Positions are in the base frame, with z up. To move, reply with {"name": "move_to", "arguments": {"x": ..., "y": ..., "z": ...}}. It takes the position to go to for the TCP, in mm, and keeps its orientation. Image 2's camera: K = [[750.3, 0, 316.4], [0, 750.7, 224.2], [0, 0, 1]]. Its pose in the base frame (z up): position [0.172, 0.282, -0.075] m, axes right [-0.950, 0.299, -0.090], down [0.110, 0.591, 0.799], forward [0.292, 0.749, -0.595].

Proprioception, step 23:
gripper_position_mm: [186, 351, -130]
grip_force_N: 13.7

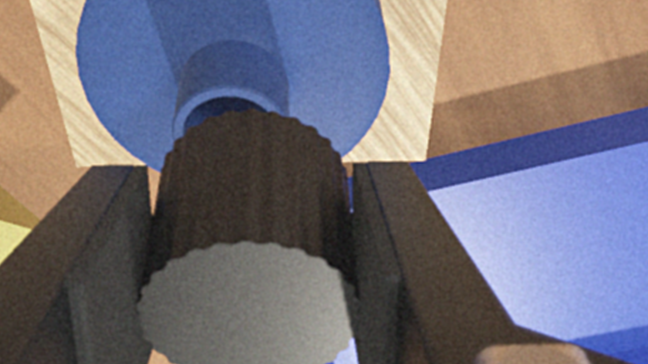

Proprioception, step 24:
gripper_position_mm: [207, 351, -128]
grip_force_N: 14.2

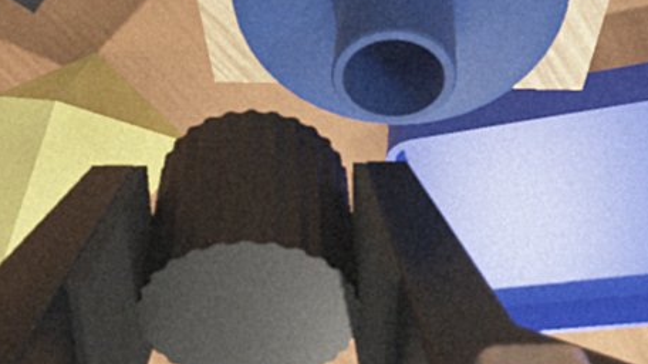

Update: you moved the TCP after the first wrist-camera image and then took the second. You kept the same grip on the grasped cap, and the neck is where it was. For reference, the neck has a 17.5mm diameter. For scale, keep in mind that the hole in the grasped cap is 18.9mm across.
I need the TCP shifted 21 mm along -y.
{"name": "move_to", "arguments": {"x": 207, "y": 330, "z": -128}}

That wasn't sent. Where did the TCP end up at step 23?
[186, 351, -130]
